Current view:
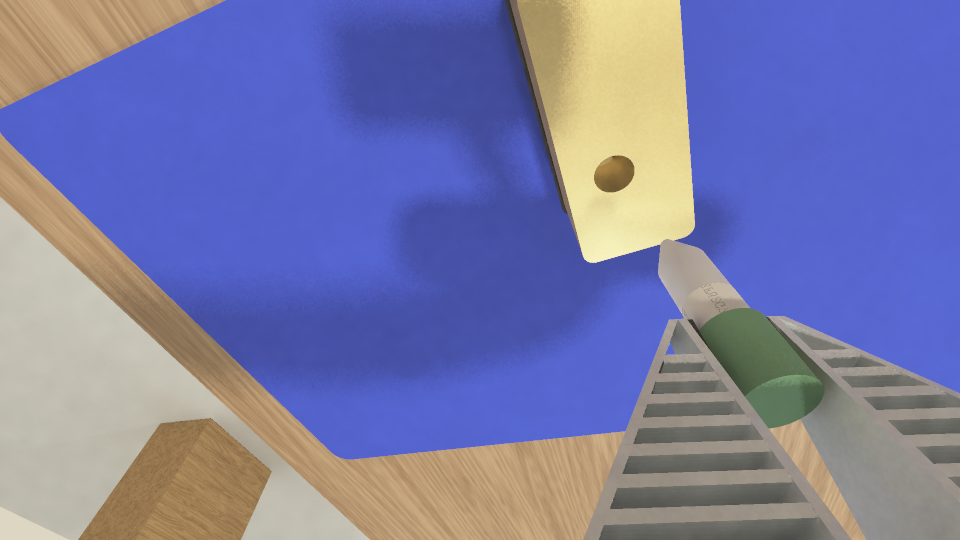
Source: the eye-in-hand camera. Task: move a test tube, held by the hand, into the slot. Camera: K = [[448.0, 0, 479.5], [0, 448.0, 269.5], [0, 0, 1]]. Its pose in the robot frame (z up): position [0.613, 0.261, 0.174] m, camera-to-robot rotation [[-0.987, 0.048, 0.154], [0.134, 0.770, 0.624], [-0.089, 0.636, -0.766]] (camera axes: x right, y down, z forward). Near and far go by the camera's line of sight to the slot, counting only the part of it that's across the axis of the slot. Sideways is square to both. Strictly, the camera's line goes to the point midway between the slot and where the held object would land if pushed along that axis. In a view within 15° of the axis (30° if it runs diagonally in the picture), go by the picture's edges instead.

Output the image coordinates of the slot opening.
(614, 174)
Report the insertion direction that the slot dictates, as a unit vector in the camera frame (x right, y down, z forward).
[-0.03, -0.61, 0.79]
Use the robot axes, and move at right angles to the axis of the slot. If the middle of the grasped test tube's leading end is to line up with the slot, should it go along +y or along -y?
+y
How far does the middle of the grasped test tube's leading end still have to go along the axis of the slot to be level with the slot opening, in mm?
43 mm
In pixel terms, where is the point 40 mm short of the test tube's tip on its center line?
(764, 381)
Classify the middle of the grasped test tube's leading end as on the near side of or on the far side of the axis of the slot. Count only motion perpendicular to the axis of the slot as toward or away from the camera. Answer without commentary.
Near side
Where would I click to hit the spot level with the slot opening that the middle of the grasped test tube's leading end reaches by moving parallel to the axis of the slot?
(615, 163)
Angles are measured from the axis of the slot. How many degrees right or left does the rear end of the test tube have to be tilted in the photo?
2° left.
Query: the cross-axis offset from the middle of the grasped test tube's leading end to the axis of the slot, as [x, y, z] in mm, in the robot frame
[0.2, 3.5, 0.1]
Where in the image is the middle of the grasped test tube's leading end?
(666, 243)
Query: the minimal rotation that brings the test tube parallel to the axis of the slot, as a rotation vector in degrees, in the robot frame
[-2, 1, 0]
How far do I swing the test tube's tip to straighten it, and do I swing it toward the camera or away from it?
2°, toward the camera
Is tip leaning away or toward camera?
away
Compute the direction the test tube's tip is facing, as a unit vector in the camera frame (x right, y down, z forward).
[-0.03, -0.57, 0.82]
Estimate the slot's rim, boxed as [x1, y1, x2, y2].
[594, 155, 634, 192]
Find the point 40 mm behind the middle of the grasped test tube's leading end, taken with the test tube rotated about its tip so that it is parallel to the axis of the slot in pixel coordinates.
(757, 388)
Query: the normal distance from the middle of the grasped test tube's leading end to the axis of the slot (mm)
3 mm
